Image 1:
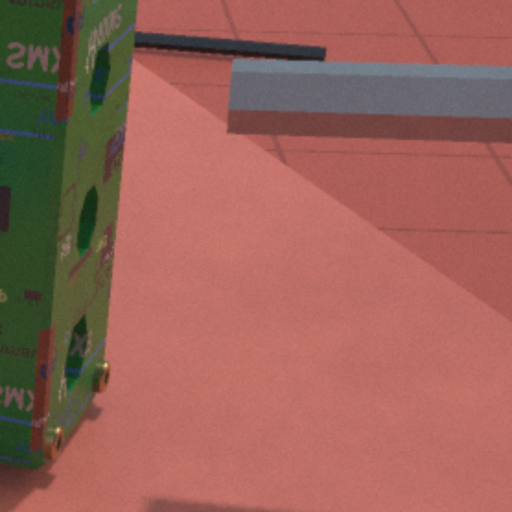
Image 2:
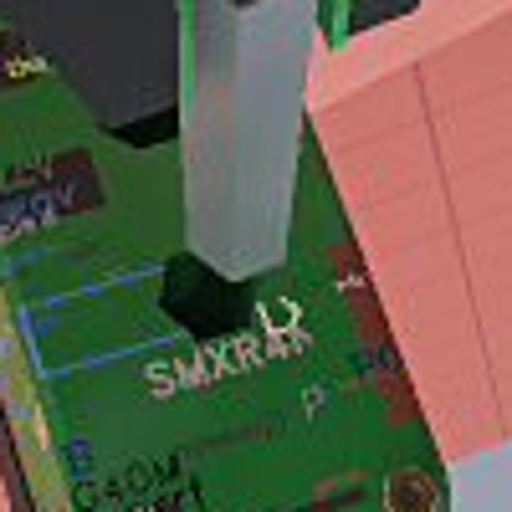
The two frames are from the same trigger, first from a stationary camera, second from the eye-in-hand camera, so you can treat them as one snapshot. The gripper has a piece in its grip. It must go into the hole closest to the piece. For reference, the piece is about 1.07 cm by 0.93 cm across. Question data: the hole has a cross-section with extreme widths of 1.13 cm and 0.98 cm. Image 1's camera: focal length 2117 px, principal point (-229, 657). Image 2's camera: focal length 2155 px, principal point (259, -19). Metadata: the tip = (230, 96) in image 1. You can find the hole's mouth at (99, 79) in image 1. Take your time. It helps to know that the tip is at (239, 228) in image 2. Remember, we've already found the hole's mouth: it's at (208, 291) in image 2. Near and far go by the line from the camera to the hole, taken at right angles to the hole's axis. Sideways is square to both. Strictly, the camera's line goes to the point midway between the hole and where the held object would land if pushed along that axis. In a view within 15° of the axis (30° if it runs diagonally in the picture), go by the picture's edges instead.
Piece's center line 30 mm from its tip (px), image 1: (443, 102)
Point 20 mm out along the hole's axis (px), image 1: (232, 95)
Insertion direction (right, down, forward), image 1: [-0.92, -0.22, 0.34]
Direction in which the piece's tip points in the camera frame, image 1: [-0.97, -0.09, 0.21]
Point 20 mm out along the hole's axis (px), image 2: (241, 228)
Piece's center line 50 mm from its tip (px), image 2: (245, 70)
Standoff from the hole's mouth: 19.7 mm
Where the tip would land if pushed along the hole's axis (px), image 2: (208, 290)
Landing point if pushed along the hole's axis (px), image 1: (99, 79)

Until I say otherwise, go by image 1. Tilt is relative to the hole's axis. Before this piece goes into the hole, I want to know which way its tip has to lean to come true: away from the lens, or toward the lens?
Away from the lens

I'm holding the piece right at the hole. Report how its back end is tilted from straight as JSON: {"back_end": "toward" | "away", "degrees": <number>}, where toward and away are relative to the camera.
{"back_end": "away", "degrees": 9}

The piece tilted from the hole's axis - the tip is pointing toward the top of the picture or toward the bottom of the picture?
Down

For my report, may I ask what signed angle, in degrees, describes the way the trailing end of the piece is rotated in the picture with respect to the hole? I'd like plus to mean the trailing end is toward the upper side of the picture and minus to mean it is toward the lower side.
+5°

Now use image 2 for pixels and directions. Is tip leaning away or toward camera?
away

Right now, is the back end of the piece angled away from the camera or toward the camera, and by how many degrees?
Toward the camera, 9 degrees
